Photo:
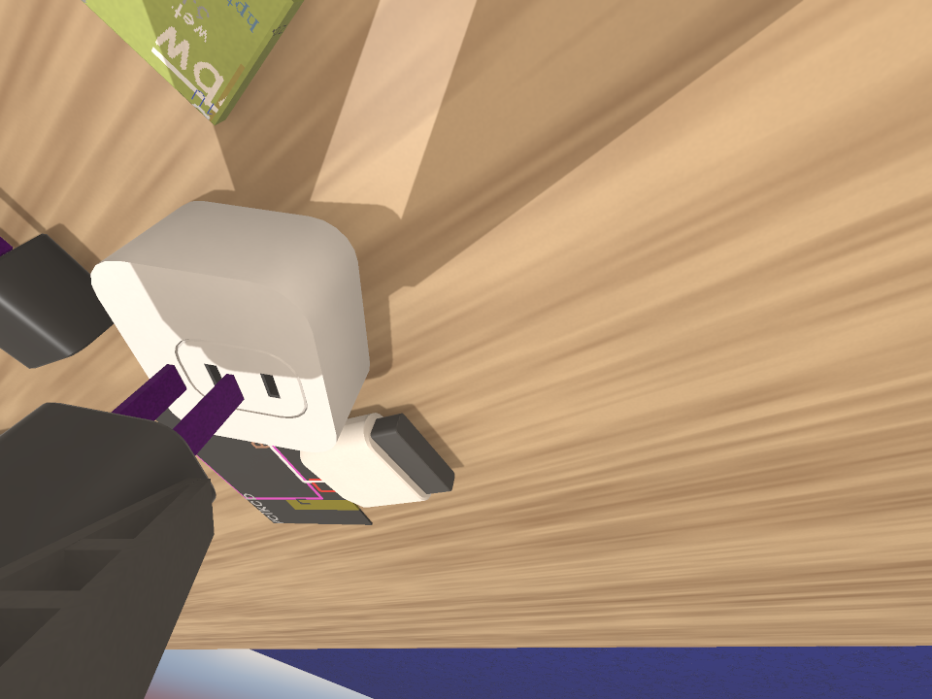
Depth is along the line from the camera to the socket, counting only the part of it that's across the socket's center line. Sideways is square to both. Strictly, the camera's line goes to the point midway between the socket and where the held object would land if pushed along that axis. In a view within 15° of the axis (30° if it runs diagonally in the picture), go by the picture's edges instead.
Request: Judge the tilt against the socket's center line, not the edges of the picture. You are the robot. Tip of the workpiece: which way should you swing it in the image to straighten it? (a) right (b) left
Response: b

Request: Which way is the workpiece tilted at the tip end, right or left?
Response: Right

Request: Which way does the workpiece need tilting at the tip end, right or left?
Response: Left

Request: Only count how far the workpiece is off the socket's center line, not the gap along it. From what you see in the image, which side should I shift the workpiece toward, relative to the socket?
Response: The right

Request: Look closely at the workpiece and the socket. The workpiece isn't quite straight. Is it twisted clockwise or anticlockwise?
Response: anticlockwise

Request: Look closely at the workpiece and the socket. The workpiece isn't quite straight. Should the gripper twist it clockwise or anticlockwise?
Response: clockwise

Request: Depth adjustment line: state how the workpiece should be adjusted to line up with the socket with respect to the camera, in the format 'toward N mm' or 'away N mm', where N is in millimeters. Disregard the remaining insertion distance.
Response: away 7.5 mm

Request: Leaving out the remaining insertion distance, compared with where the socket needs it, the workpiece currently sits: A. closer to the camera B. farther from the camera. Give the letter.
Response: A

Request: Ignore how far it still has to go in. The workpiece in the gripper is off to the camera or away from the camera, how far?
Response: To the camera, 7.5 mm.
